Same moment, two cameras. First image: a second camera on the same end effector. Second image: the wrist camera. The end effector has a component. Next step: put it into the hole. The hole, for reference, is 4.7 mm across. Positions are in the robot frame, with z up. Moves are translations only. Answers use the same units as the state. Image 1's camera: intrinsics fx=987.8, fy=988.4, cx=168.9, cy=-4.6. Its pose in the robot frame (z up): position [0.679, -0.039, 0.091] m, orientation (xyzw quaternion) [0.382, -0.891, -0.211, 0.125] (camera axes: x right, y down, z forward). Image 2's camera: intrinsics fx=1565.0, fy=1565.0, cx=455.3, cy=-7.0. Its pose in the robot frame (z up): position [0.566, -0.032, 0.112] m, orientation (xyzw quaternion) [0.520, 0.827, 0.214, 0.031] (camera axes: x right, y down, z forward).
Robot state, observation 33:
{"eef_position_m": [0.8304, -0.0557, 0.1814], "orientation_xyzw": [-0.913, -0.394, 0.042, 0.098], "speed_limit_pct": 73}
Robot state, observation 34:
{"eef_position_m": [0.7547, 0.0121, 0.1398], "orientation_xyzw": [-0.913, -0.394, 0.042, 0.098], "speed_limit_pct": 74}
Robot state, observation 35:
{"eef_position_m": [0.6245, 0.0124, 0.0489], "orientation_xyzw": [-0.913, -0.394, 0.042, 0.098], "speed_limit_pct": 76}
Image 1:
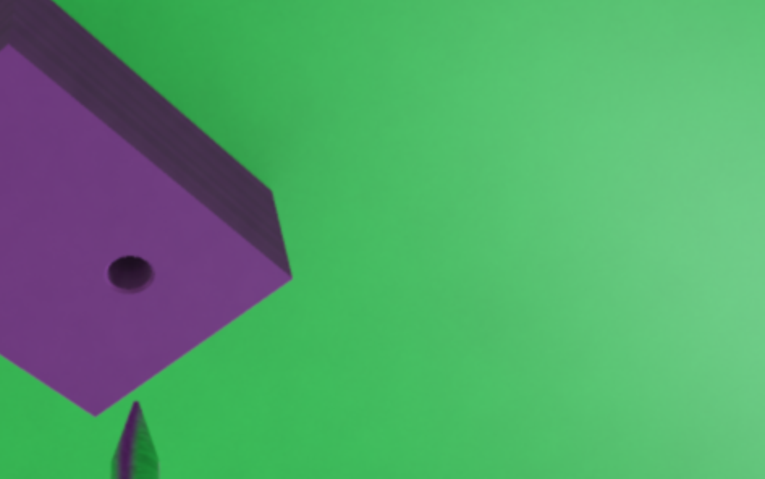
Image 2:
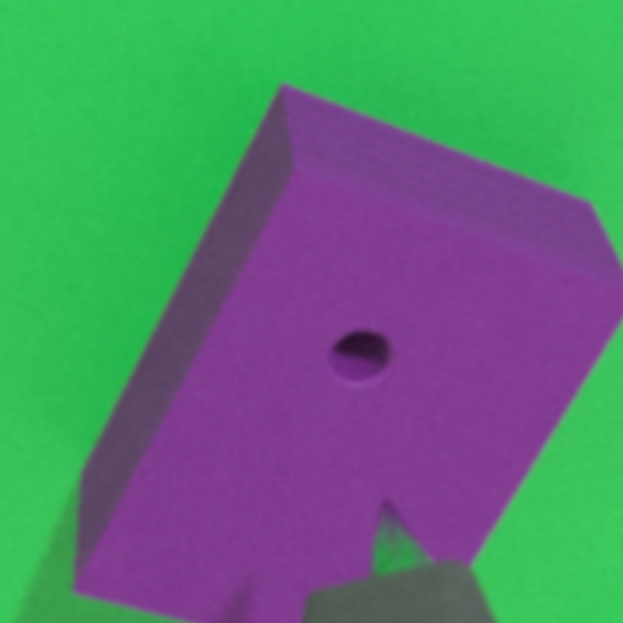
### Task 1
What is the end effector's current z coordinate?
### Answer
0.0489 m

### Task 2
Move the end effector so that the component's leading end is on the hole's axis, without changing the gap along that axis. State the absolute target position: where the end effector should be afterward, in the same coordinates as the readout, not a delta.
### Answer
[0.6245, 0.0126, 0.0489]
